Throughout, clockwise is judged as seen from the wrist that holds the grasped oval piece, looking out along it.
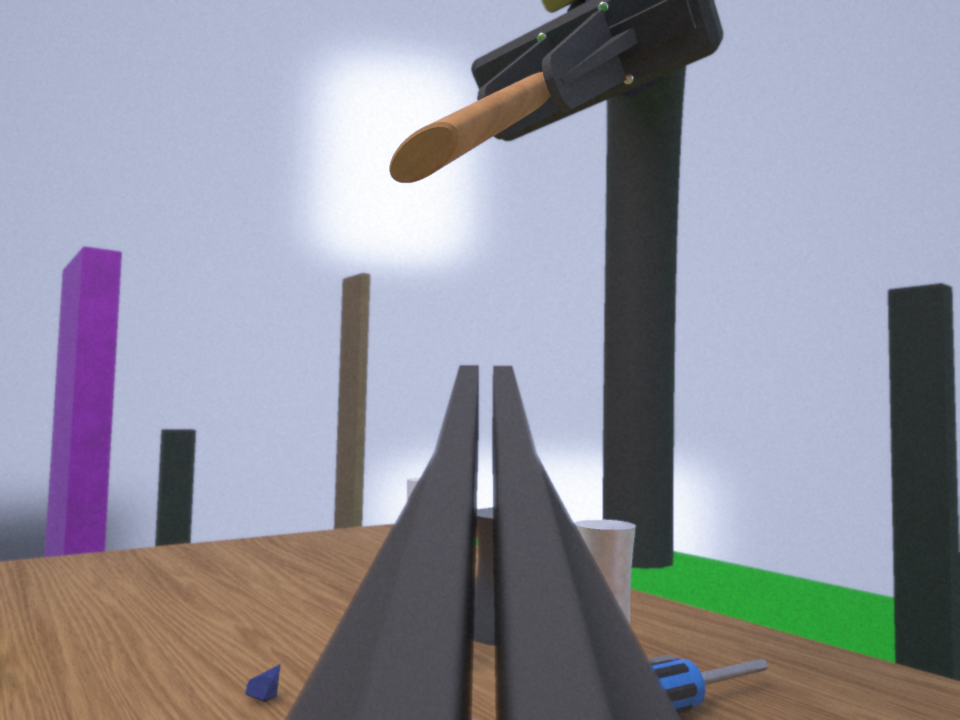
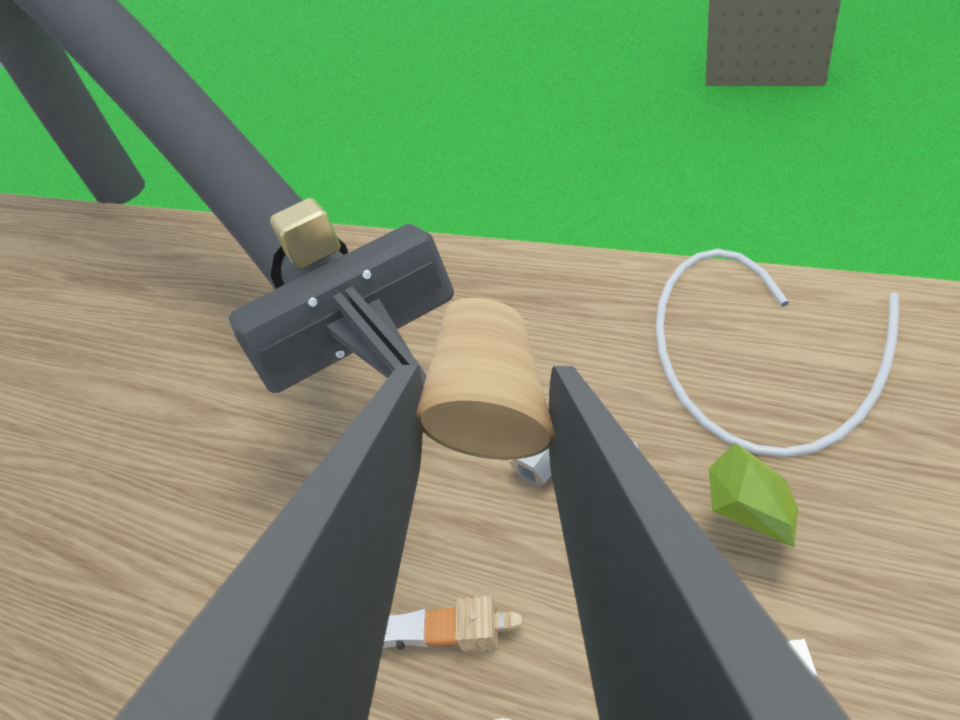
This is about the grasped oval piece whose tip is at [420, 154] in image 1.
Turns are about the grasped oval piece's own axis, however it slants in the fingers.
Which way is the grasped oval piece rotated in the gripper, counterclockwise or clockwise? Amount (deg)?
Clockwise, 11°
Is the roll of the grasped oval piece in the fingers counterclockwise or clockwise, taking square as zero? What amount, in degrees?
Clockwise, 11°
